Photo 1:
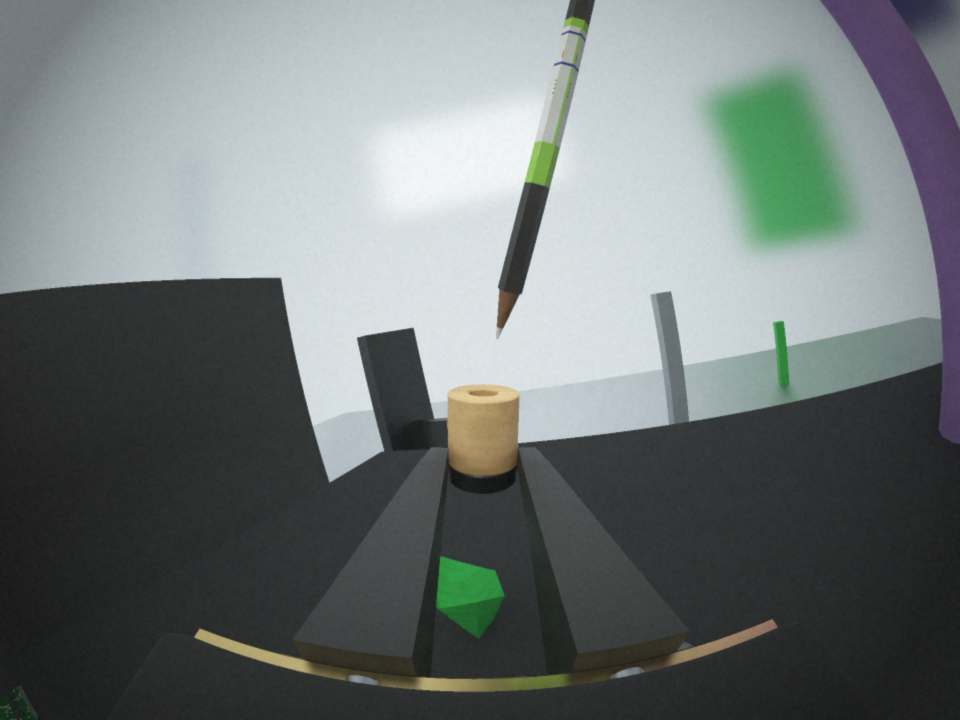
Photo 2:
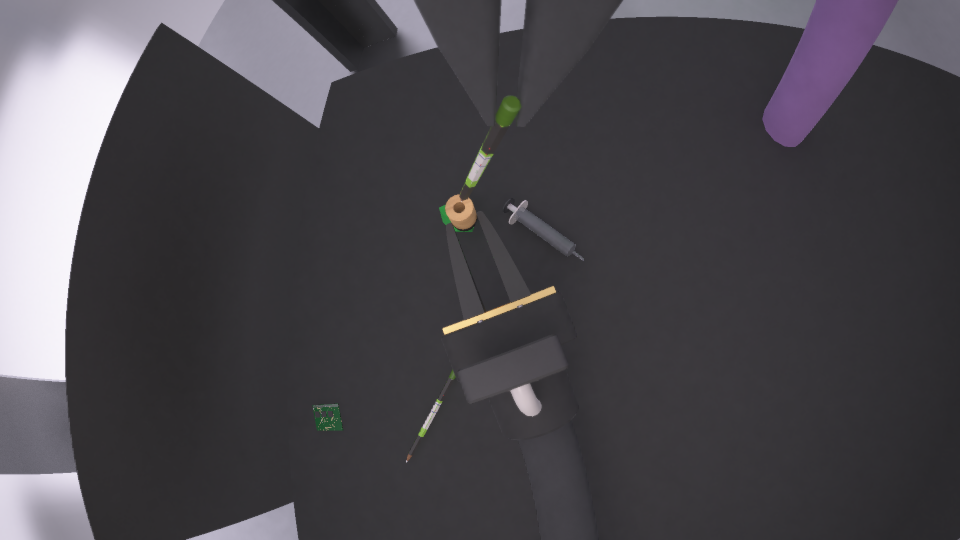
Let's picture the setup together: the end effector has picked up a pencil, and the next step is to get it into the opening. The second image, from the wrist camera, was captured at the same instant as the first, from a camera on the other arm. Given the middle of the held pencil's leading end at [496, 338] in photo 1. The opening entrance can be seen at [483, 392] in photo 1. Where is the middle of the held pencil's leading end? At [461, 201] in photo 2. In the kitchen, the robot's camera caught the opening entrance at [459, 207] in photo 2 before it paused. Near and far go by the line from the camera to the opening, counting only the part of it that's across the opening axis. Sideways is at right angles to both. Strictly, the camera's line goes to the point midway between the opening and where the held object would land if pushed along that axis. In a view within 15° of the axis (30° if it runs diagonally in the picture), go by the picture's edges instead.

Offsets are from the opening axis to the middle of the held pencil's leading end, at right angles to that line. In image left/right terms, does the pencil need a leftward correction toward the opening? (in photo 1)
Yes

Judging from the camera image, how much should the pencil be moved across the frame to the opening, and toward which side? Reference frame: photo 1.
3.9 mm toward the left

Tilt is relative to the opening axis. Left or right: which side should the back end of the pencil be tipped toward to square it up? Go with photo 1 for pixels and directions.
Left

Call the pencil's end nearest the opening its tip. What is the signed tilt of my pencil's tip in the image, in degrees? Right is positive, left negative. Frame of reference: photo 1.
-14°

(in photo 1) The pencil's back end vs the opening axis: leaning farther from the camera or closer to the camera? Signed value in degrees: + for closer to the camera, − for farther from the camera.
+11

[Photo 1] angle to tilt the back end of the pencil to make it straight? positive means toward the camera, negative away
-11°

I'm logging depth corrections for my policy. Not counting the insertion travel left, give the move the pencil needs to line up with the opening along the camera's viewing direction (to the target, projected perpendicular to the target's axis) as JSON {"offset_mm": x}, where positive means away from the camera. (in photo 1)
{"offset_mm": 2.8}

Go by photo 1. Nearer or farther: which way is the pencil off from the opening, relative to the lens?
Nearer

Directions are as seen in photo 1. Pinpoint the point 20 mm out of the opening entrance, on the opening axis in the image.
[484, 328]

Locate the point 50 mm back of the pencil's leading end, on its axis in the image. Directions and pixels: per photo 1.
[540, 174]

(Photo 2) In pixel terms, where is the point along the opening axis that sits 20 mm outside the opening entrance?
[454, 198]

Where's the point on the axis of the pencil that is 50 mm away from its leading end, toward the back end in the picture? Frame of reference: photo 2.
[471, 180]

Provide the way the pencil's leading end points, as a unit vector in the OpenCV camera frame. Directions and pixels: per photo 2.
[-0.18, 0.07, 0.98]

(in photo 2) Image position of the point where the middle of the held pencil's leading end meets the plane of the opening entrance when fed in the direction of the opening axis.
[464, 208]

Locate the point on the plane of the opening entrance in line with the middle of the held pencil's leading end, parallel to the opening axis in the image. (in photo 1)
[496, 394]

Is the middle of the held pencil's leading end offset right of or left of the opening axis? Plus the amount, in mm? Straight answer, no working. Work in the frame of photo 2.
Right, 3.6 mm
